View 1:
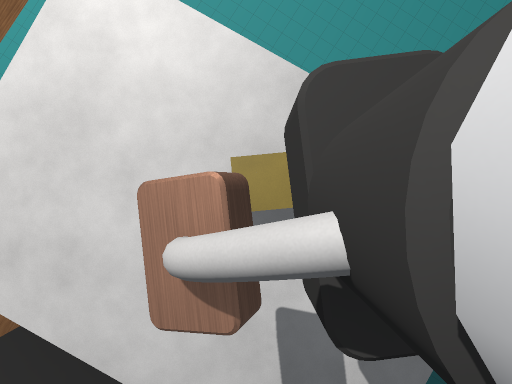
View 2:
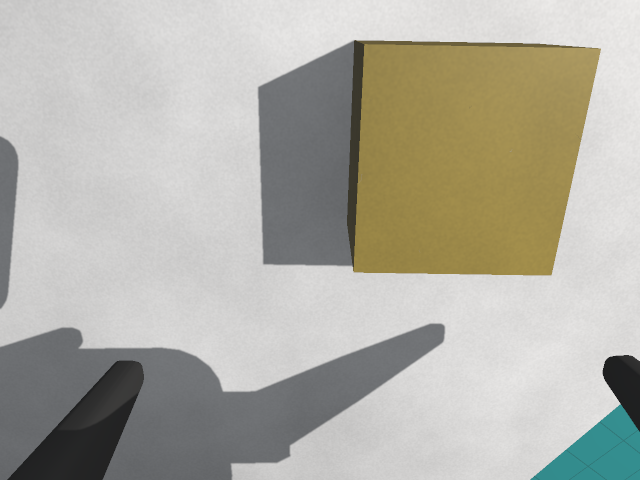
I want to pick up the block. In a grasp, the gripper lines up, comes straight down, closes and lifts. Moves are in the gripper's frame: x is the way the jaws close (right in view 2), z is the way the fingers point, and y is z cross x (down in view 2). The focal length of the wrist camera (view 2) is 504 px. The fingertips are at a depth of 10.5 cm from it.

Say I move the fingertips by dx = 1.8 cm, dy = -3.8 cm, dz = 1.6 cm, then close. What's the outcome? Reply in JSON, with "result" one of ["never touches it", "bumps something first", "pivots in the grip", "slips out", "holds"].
{"result": "holds"}

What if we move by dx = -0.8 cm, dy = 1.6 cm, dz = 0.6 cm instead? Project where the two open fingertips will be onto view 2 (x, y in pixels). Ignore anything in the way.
(126, 413) and (540, 409)
